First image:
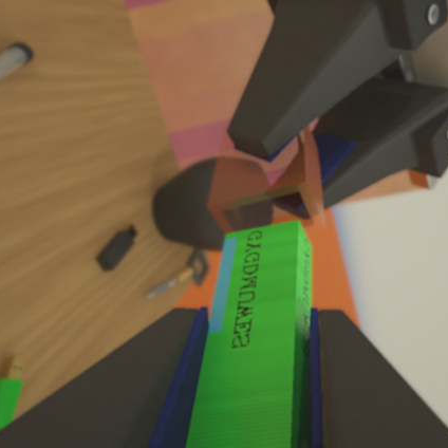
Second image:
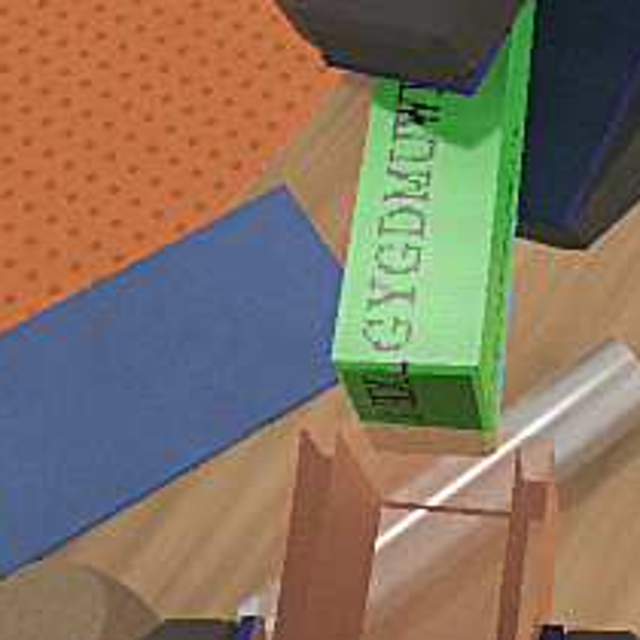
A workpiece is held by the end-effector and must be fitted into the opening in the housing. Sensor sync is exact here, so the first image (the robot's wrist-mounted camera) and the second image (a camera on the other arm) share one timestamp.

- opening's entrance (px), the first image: (268, 218)
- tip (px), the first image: (269, 238)
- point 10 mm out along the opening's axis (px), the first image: (267, 253)
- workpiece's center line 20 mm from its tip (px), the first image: (261, 325)
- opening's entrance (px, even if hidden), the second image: (443, 475)
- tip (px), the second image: (419, 417)
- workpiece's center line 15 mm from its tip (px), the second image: (442, 227)
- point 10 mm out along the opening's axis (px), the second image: (462, 335)
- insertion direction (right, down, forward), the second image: [-0.08, 0.91, -0.41]
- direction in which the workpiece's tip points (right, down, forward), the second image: [-0.04, 0.88, -0.47]
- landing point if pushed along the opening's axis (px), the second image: (411, 474)
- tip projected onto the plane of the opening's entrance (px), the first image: (270, 225)
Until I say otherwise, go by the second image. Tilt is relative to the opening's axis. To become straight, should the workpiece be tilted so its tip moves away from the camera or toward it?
It should be tilted so its tip moves away from the camera.
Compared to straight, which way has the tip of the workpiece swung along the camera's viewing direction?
Toward the camera
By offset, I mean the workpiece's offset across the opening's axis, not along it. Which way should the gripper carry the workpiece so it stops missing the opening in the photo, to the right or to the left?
It should carry it to the right.
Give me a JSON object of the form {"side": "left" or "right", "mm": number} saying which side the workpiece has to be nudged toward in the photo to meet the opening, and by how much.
{"side": "right", "mm": 2.1}
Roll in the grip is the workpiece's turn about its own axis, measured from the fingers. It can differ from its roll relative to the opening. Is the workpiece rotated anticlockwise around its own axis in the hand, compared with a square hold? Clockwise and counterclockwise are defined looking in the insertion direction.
yes
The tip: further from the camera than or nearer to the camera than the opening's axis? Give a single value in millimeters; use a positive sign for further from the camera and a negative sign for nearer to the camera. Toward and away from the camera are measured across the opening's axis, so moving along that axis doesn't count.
0.8
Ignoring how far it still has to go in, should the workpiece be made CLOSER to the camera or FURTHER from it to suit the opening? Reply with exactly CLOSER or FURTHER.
CLOSER
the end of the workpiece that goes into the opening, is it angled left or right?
right
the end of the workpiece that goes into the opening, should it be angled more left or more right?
left
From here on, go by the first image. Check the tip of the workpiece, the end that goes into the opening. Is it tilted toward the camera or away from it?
Toward the camera
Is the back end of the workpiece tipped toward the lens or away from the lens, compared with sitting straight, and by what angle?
Away from the lens, 3°
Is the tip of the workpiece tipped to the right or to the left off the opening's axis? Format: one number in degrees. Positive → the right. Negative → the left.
3
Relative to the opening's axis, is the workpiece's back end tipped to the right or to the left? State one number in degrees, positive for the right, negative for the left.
-3
